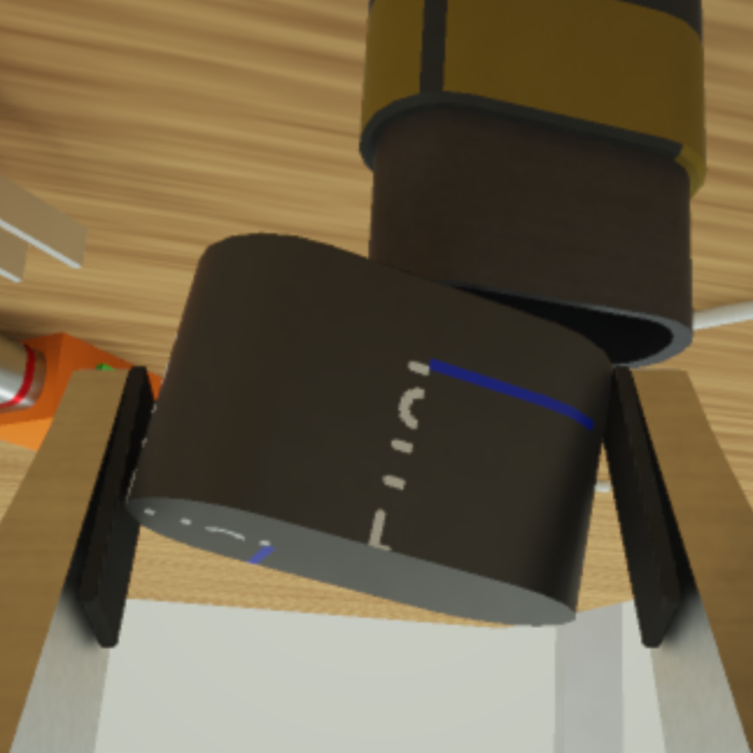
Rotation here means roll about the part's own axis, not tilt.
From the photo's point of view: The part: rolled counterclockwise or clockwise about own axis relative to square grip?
Clockwise
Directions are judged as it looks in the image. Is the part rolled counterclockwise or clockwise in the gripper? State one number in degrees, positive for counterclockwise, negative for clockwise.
-17
